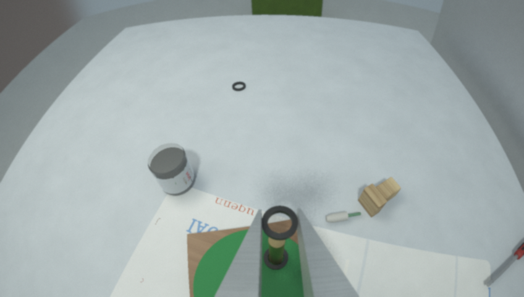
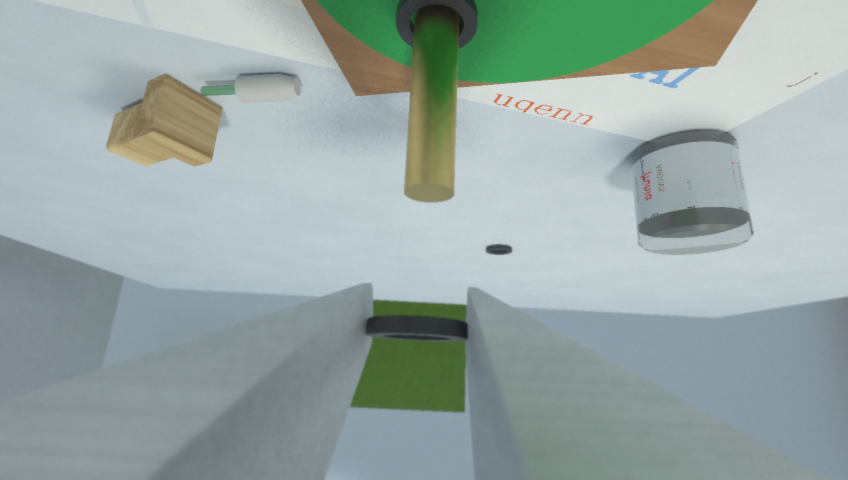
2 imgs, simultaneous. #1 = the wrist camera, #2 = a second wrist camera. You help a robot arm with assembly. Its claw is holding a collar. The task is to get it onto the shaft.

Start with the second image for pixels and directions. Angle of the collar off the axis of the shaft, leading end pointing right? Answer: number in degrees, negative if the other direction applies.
-0.2

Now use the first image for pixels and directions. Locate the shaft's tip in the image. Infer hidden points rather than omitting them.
[276, 239]

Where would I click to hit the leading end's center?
[279, 223]

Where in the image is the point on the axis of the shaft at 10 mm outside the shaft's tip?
[277, 235]

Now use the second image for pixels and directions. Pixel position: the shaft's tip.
[429, 193]

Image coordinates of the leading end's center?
[417, 321]

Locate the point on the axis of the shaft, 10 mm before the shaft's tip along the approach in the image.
[427, 228]

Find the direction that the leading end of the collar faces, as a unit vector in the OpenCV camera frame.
[0.04, -0.96, 0.28]

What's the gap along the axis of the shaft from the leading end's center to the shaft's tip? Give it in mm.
34 mm

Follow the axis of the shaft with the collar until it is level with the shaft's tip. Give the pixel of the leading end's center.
[423, 193]

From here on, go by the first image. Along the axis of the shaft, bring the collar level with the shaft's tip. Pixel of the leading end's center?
[278, 239]

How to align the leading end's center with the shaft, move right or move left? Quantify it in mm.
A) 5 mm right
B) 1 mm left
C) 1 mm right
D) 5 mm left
B

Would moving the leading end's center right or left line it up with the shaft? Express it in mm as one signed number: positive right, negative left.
-1
